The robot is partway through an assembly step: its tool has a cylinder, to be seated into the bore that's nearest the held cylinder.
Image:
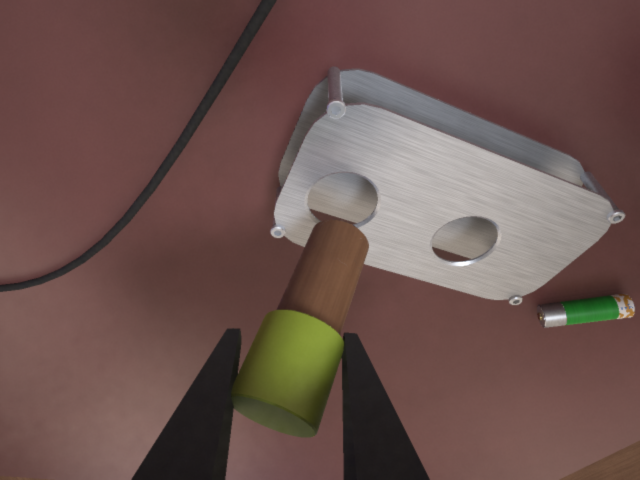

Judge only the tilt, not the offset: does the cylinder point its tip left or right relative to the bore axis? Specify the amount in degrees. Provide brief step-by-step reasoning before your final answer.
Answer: Tip at [341, 236]
50 mm back along its center line: [296, 352]
If it were straight, that would be at [347, 351]
The difference has a component of 52.6 px left
At about 3.21 px/mm, that's 52.6 / 3.21 = 16.4 mm
Its back end leans asin(16.4 / 50) = 19° that way, so its tip points right
Answer: Right, 19 degrees
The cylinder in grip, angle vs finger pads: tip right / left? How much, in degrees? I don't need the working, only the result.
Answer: Right, 18 degrees
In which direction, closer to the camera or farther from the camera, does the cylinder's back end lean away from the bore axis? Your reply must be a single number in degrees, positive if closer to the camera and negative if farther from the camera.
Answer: -5
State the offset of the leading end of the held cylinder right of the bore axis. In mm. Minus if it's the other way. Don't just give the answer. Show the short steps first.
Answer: Tip at [341, 236], bore at [342, 202]
Gap along the axis ≈ 14.5 mm
Pushed straight in, it lands at [340, 211]
Its miss has a component of 2.9 px left
Scale that way ≈ 2.46 px/mm
Offset = 2.9 / 2.46 = 1.2 mm
Answer: -1.2
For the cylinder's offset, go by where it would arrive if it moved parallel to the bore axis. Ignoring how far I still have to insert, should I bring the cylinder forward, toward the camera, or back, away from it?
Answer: I should bring it forward.
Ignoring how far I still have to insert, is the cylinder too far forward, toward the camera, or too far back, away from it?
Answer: It's too far back.
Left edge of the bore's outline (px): [307, 205]
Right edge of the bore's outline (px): [378, 200]
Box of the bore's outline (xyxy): [307, 174, 377, 228]
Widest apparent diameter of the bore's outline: 71 px
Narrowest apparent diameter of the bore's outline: 54 px
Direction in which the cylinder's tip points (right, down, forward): [0.32, -0.74, 0.59]
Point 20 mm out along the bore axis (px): [344, 237]
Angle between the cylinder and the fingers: 20 degrees
